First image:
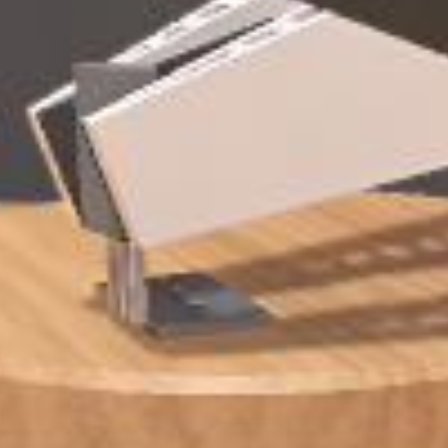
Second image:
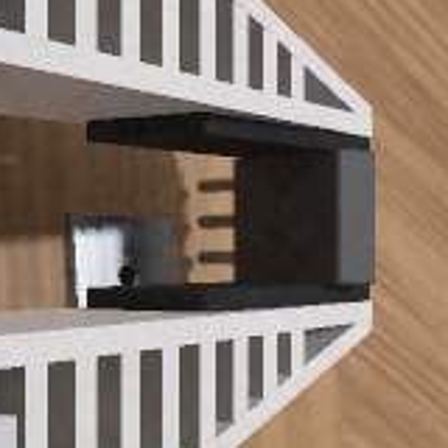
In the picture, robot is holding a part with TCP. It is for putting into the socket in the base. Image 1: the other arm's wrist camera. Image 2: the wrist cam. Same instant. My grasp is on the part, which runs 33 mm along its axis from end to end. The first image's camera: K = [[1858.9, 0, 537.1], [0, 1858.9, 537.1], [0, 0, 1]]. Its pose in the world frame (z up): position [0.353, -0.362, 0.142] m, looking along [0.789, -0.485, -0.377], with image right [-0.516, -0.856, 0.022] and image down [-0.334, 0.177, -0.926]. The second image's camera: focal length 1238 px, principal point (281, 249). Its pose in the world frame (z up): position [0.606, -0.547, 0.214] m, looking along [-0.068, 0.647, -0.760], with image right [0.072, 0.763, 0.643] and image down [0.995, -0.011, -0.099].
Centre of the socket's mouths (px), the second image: (131, 313)
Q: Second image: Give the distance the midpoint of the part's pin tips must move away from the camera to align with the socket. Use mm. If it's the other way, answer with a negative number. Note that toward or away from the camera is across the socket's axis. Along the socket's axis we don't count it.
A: -13.5
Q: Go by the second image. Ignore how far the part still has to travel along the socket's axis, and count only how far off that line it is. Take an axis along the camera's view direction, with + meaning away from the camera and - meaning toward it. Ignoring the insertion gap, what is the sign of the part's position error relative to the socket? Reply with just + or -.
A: +
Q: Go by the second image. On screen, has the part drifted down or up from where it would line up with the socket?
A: Up
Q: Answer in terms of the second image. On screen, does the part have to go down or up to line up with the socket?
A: Down
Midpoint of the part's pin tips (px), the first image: (128, 318)
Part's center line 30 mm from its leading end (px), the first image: (115, 89)
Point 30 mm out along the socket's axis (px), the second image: (271, 297)
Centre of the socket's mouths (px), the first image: (181, 297)
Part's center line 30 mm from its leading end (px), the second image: (341, 217)
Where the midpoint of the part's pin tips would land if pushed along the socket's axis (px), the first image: (129, 328)
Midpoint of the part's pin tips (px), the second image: (203, 222)
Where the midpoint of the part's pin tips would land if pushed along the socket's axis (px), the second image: (197, 223)
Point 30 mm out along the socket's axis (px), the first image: (170, 84)
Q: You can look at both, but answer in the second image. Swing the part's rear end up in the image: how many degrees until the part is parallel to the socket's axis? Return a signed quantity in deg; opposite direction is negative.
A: 5
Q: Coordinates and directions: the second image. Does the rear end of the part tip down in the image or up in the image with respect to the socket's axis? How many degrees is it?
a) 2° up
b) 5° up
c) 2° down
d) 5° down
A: d
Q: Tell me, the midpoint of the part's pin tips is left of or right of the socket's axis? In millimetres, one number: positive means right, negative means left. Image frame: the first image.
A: -7.4
